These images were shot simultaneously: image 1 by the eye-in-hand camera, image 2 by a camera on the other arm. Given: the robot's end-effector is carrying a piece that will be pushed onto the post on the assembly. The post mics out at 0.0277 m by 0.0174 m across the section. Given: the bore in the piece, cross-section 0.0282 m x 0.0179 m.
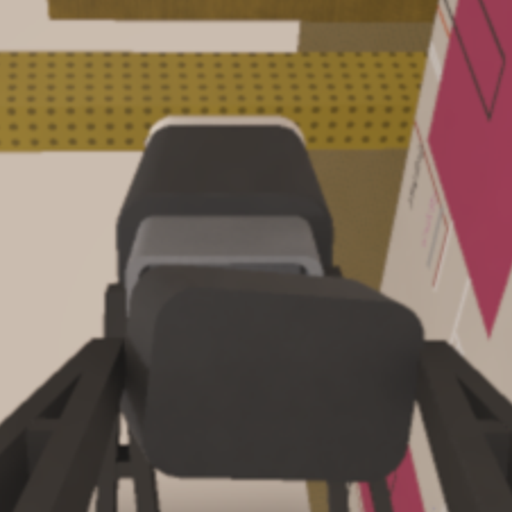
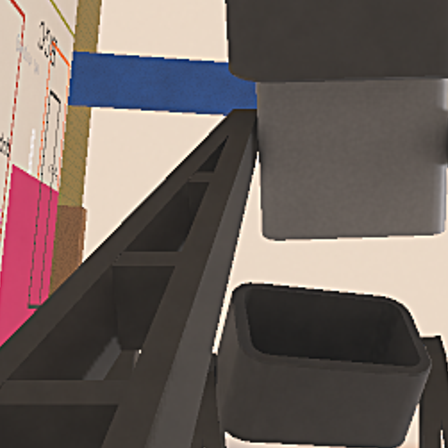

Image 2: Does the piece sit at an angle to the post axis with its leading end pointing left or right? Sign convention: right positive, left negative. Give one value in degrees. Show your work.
Leading end at (331, 326)
10 mm back along its center line: (316, 374)
If it were straight, that would be at (331, 378)
The difference has a component of 15.2 px left
At about 5.93 px/mm, that's 15.2 / 5.93 = 2.6 mm
Its rear end leans asin(2.6 / 10) = 15° that way, so its leading end points right
Answer: 15

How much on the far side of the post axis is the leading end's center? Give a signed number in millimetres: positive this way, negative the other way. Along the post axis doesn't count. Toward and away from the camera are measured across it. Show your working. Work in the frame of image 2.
Image 2: leading end at (331, 326), post at (351, 214)
Image 1: leading end at (250, 356), post at (225, 315)
Let g be the gap along the axis, d the offset away from image 2's camera, and s the offset to the right in image 2
s ≈ -3.4 mm
In image 2 it looks 18.4 mm out along the axis: 0.92 g - 0.4 d - 0.01 s = 18.4
In image 1 it looks 5.1 mm out along the axis: 0.3 g - 0.95 d + 0.07 s = 5.1
Solving: g = 20.3 mm, d = 0.8 mm
Answer: 0.8

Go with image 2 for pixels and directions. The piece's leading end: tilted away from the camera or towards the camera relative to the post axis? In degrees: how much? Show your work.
Leading end at (331, 326)
10 mm back along its center line: (316, 374)
If it were straight, that would be at (331, 378)
The difference has a component of 2.4 px away from the camera
At about 3.37 px/mm, that's 2.4 / 3.37 = 0.7 mm
Its rear end leans asin(0.7 / 10) = 4° that way, so its leading end points towards the camera
Answer: Towards, 4°

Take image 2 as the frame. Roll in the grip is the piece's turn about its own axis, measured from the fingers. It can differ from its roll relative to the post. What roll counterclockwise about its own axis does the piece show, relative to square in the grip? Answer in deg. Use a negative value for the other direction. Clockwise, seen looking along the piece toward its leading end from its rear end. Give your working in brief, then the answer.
Across its leading end, its midline runs from (235, 317) to (421, 334)
Square in the fingers, that would run from (234, 309) to (423, 342)
So it's rolled about 7° clockwise
Answer: -7

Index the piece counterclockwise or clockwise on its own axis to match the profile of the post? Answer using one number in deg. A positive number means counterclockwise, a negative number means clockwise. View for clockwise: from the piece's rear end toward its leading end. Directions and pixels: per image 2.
8
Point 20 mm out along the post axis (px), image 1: (224, 363)
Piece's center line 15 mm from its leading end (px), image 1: (286, 388)
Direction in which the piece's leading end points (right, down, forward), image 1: [-0.30, -0.25, 0.92]
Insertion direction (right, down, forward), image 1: [-0.05, -0.35, 0.94]
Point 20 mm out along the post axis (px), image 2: (351, 326)
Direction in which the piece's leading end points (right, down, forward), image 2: [0.25, -0.89, -0.38]
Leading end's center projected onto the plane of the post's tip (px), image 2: (329, 212)
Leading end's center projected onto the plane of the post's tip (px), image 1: (248, 308)

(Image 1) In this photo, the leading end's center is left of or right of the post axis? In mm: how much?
Right, 3.3 mm
